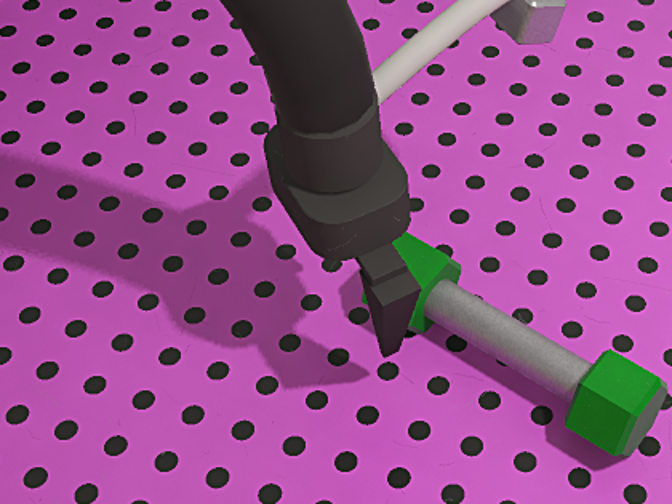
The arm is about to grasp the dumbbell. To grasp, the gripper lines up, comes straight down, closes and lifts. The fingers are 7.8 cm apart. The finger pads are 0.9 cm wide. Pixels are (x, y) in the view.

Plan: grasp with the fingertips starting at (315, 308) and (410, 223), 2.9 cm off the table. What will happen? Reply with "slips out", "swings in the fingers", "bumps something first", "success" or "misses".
misses
